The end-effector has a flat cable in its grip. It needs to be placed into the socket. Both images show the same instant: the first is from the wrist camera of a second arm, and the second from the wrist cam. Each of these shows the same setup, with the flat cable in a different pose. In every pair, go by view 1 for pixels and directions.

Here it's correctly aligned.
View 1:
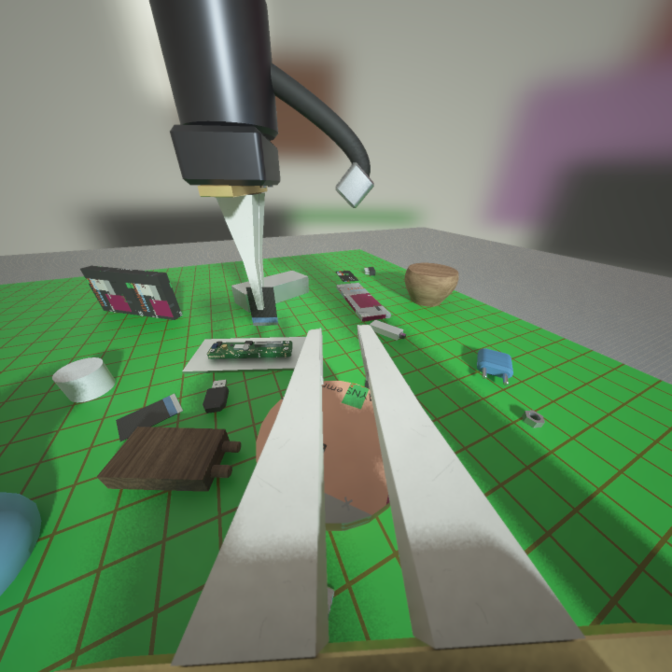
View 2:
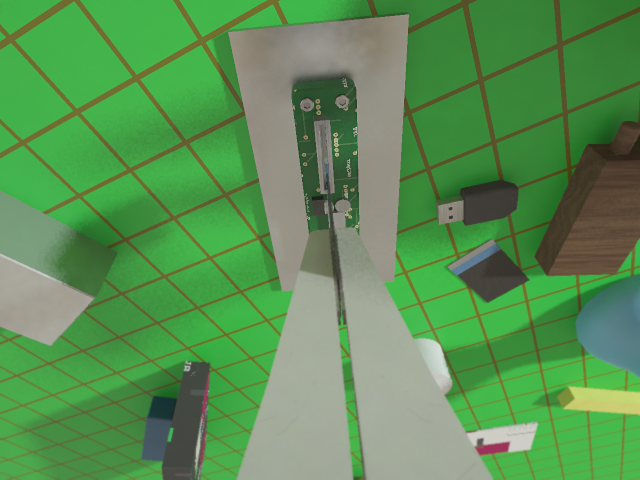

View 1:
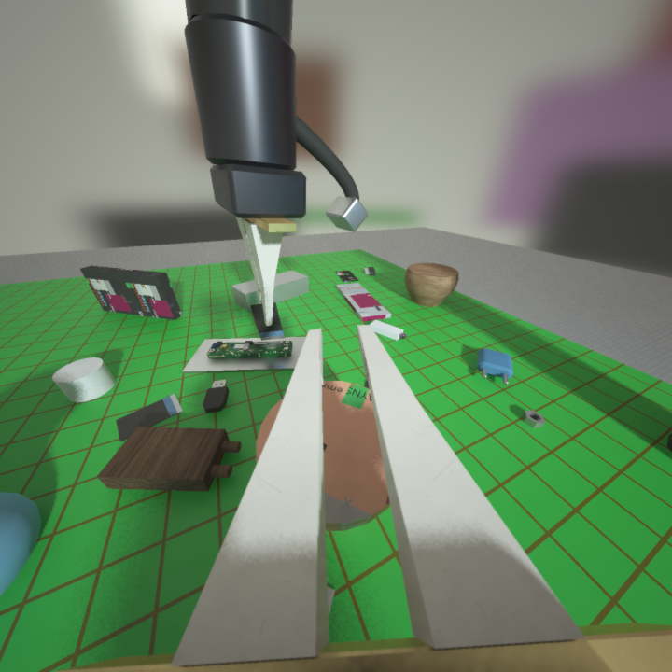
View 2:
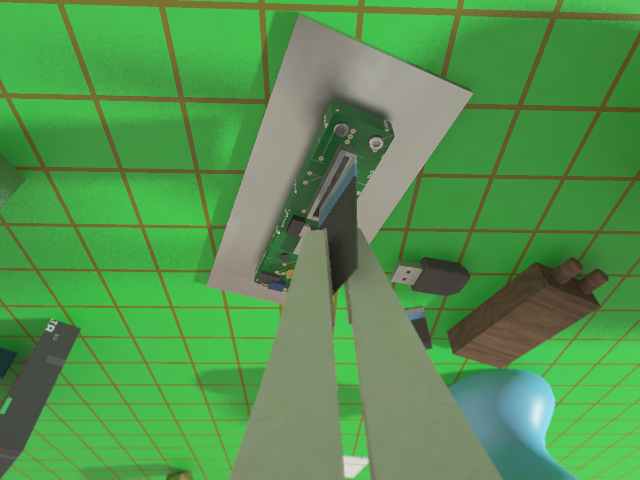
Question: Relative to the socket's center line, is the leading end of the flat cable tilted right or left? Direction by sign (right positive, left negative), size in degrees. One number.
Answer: 6

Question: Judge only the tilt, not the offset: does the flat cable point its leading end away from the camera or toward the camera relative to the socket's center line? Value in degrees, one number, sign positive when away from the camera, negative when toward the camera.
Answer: -2
